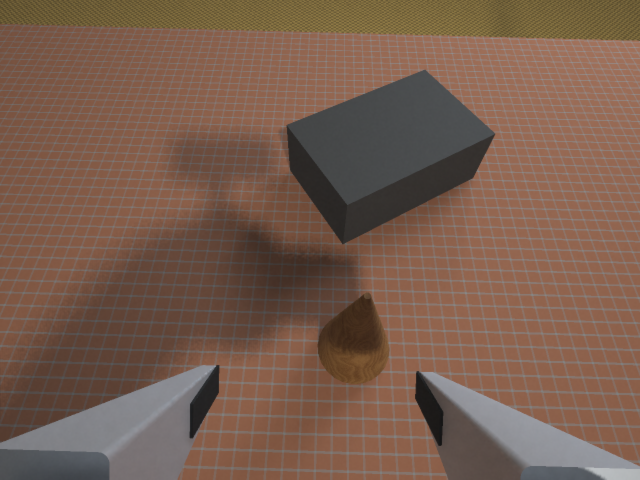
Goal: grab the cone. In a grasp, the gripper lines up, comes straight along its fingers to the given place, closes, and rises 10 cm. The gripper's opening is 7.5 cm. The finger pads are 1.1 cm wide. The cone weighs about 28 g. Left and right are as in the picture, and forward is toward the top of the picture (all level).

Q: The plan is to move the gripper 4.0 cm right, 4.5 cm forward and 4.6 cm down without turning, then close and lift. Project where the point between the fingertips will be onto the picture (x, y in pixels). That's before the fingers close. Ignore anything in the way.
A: (392, 314)

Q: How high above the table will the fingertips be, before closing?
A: 4.8 cm

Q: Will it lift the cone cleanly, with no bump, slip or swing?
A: Yes
